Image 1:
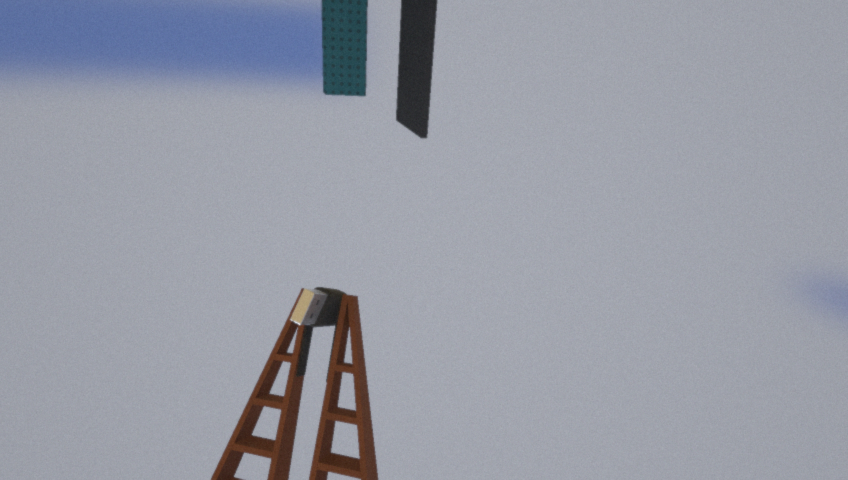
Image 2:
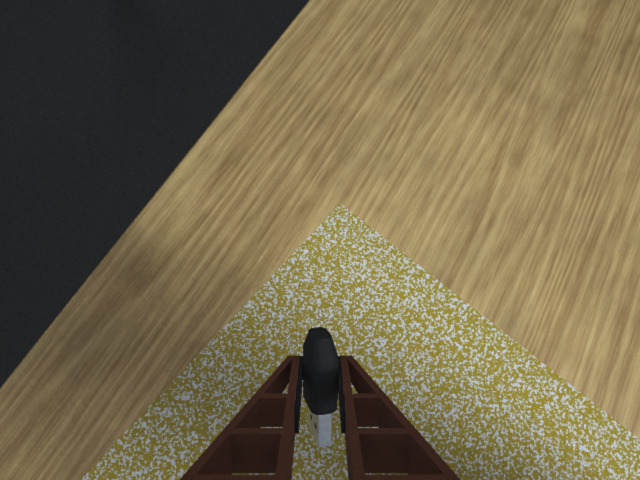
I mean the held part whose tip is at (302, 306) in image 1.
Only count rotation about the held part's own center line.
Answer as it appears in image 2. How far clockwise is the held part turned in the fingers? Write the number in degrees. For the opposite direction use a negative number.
-16
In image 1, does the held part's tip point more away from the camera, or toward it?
Toward
